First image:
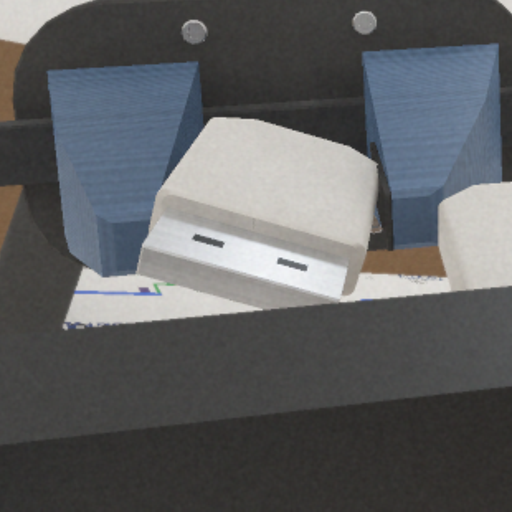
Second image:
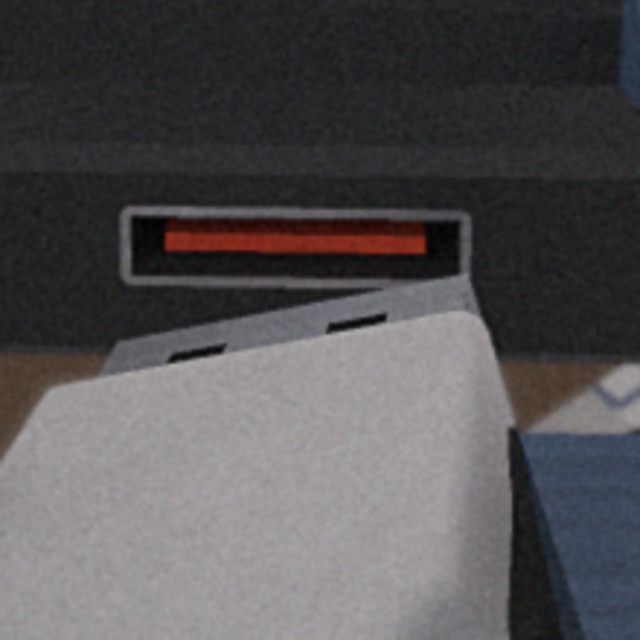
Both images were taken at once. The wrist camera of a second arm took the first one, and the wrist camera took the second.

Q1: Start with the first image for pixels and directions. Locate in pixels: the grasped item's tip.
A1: [237, 288]

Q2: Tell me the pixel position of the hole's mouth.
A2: [227, 364]

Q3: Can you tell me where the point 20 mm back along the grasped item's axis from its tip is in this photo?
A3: [274, 203]

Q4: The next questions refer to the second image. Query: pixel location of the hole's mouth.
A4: [295, 247]

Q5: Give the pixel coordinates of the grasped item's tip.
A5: [297, 338]

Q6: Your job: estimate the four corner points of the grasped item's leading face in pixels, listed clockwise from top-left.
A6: [118, 339], [468, 271], [487, 336], [138, 399]

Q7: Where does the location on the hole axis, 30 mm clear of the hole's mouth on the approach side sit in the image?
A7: [301, 492]

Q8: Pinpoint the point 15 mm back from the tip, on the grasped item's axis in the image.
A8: [251, 469]

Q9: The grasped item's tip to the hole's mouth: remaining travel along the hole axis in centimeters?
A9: 1.34 cm

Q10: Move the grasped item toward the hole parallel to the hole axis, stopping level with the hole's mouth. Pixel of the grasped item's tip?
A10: [295, 247]

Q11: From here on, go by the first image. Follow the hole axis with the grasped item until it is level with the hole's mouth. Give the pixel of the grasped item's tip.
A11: [227, 364]

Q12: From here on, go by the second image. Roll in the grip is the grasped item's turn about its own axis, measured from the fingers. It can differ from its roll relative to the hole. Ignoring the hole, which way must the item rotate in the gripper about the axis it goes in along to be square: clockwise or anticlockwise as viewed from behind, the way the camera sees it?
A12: clockwise

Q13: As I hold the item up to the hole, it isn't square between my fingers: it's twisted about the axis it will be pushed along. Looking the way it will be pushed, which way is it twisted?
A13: Counterclockwise

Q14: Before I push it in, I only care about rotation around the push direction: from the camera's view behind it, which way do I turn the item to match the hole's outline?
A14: Clockwise

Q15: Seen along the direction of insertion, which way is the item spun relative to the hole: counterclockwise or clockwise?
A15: It's spun counterclockwise.

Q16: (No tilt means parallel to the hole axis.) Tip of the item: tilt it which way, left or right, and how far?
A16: 10.6° to the left

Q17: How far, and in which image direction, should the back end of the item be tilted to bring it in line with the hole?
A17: 10.6° to the right
